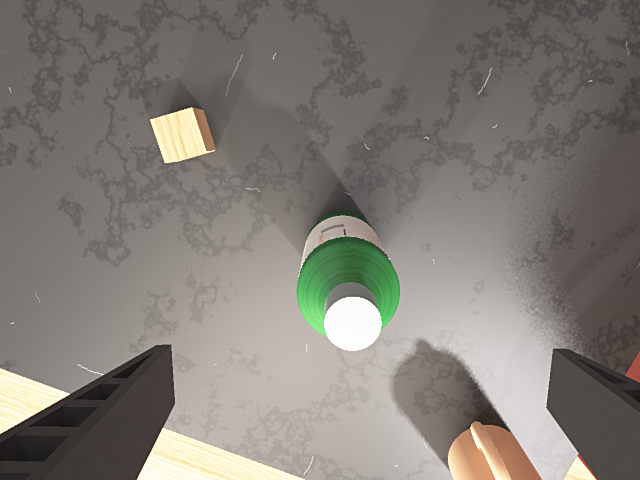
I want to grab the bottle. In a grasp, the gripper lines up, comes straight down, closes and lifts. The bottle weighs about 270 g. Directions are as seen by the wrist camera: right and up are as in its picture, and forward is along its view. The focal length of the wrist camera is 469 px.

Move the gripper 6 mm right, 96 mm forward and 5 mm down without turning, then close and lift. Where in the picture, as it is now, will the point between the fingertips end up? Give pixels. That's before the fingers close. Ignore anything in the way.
[355, 329]

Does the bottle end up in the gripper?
No

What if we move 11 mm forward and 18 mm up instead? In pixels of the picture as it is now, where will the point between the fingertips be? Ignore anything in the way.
[357, 305]

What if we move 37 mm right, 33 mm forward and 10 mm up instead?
[459, 319]
